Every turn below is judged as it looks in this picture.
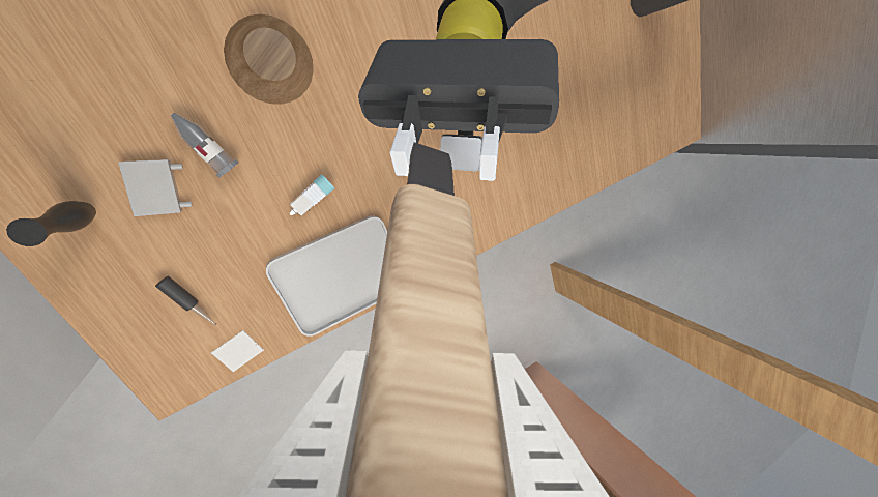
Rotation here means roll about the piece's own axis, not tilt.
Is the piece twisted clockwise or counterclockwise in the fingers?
clockwise
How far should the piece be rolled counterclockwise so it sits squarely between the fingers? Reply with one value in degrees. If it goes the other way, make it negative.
18
